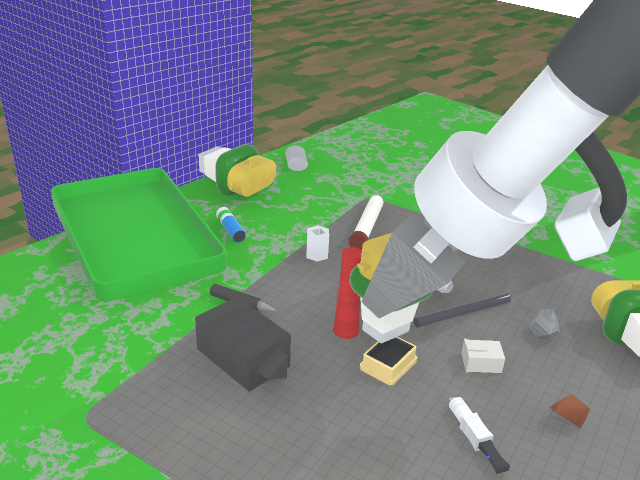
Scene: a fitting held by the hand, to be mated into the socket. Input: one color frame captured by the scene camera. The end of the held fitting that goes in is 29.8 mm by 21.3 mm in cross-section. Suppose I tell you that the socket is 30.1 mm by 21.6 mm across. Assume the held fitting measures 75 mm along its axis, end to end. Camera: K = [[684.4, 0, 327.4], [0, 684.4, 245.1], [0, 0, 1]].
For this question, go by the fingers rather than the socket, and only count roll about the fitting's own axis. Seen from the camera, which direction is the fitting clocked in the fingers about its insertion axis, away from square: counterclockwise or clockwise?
clockwise
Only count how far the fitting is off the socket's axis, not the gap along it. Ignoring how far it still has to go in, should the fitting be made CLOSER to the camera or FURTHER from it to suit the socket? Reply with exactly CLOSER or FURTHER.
CLOSER
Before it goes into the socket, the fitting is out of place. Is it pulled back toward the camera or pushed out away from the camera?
Pushed out
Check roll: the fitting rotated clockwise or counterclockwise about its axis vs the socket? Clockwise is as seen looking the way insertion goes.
Clockwise
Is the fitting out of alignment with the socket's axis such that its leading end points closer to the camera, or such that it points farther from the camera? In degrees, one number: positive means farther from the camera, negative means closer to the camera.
-5
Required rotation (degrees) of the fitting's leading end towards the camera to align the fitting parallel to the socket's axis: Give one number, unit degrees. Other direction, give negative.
-5
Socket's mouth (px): (390, 350)
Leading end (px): (385, 331)
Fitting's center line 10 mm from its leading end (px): (387, 320)
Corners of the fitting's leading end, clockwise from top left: (363, 330), (389, 319), (407, 331), (381, 343)
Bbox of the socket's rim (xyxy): [367, 334, 412, 366]
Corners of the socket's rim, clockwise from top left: (367, 354), (389, 334), (412, 346), (391, 366)
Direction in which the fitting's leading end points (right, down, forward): [-0.09, 0.89, 0.45]
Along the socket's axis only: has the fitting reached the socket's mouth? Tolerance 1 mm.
No
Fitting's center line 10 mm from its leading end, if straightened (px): (386, 320)
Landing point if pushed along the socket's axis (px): (384, 344)
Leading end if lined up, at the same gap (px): (392, 337)
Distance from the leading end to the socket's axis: 8.1 mm
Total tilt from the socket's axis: 5°
